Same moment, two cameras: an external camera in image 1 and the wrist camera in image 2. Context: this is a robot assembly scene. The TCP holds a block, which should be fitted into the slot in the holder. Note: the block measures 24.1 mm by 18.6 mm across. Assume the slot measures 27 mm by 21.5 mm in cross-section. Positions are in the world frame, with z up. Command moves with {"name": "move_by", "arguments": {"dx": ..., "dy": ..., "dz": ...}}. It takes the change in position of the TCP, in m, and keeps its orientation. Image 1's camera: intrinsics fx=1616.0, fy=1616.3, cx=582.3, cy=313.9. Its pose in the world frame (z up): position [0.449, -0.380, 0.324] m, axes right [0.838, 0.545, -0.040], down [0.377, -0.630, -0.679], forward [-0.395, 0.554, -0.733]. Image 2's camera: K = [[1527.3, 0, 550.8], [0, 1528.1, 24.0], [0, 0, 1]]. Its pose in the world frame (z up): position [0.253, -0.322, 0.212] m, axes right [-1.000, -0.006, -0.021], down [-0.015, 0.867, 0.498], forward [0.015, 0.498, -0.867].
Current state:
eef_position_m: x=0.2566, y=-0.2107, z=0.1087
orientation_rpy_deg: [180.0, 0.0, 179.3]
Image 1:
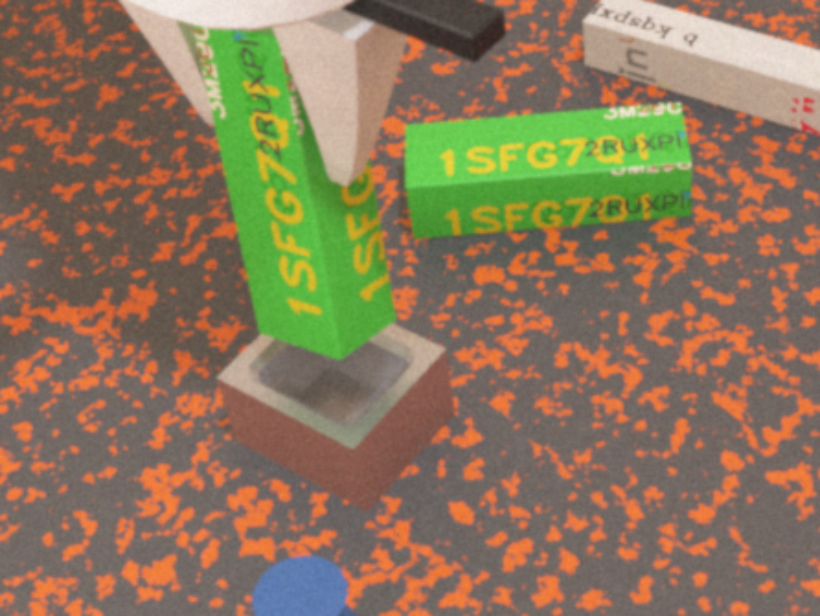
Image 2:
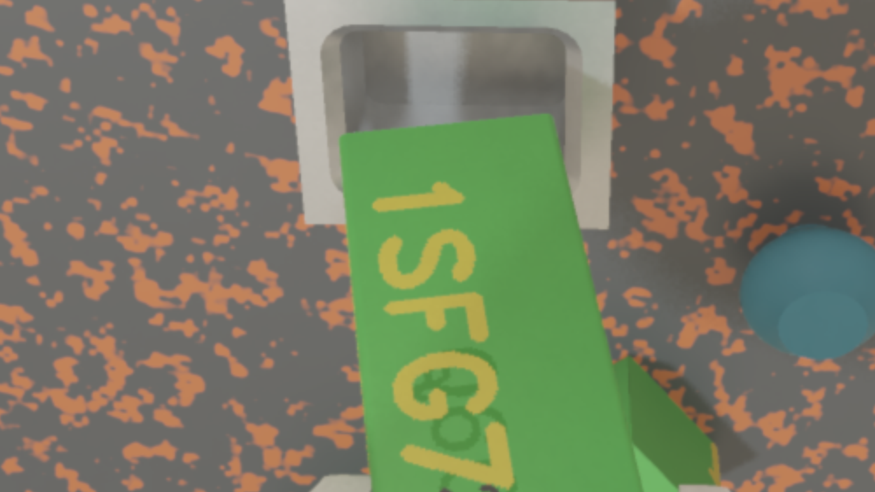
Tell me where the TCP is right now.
x=0.2566, y=-0.2107, z=0.1087
